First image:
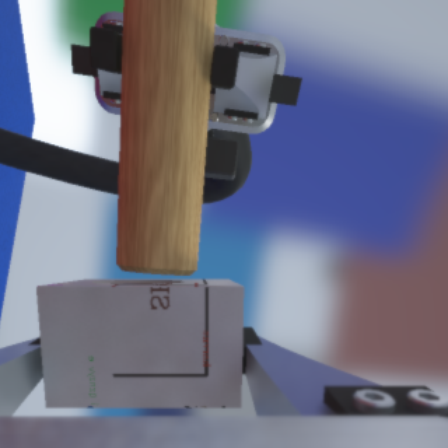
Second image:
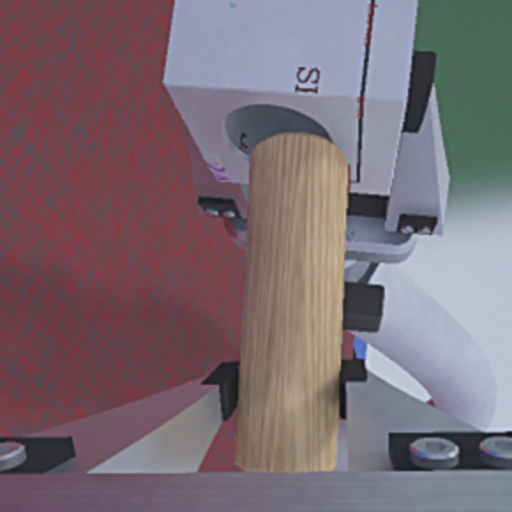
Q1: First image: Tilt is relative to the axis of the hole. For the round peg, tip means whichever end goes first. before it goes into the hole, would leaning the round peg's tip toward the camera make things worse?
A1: no
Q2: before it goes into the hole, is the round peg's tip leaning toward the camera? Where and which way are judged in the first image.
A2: no
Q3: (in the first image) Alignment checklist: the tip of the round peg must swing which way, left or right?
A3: right
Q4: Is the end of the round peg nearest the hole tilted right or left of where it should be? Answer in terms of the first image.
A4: left
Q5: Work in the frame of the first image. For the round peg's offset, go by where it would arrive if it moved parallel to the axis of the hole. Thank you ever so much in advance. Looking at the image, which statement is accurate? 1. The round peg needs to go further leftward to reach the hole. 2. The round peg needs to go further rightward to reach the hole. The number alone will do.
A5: 1
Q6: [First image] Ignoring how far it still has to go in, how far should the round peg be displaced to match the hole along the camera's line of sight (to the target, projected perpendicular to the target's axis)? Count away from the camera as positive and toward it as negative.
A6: +2.1 mm
